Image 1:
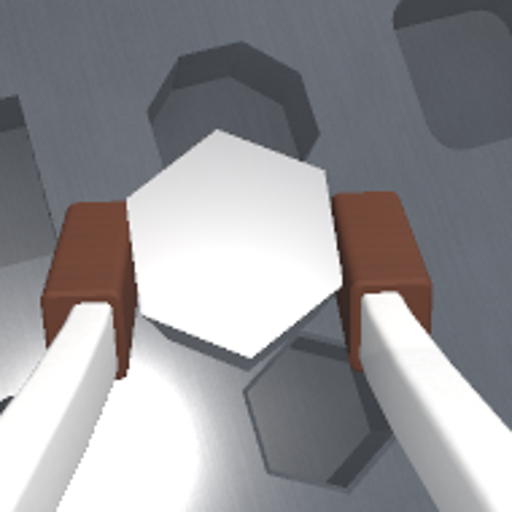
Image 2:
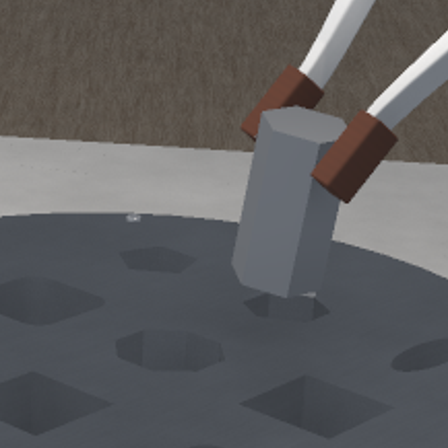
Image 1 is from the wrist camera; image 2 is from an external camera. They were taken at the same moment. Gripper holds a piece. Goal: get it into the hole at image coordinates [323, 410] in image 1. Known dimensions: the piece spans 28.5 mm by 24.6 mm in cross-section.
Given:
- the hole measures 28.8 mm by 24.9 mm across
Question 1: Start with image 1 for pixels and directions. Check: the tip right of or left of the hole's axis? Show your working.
Tip at (235, 287), hole at (323, 410)
Gap along the axis ≈ 18.8 mm
Pushed straight in, it lands at (222, 302)
Its miss has a component of 99.9 px left
Scale that way ≈ 5.34 px/mm
Offset = 99.9 / 5.34 = 18.7 mm
Final answer: left
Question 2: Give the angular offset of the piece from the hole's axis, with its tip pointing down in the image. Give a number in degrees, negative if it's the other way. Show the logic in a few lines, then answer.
Tip at (235, 287)
50 mm back along its center line: (233, 241)
If it were straight, that would be at (288, 225)
The difference has a component of 16.1 px down in the image
At about 8.02 px/mm, that's 16.1 / 8.02 = 2.0 mm
Its rear end leans asin(2.0 / 50) = 2° that way, so its tip points up in the image
Final answer: -2
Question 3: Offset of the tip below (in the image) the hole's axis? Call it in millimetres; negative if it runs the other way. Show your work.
Tip at (235, 287), hole at (323, 410)
Gap along the axis ≈ 18.8 mm
Pushed straight in, it lands at (222, 302)
Its miss has a component of 107.0 px up in the image
Scale that way ≈ 5.43 px/mm
Offset = 107.0 / 5.43 = 19.7 mm
Final answer: -19.7
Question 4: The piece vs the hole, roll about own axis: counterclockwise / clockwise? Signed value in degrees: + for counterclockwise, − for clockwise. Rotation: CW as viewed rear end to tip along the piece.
-8
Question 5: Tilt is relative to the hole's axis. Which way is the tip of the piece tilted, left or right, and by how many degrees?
Right, 8 degrees
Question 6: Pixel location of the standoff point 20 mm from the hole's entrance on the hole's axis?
(349, 406)
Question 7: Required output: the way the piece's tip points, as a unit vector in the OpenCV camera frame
[0.02, 0.18, 0.98]
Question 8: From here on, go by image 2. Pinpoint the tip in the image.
(275, 276)
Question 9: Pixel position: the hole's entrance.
(287, 304)
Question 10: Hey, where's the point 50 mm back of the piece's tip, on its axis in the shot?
(307, 124)
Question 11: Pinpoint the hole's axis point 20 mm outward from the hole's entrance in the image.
(292, 245)
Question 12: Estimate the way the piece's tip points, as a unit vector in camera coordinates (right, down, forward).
[-0.18, 0.90, 0.39]
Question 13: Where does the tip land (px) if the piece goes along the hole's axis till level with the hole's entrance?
(270, 334)
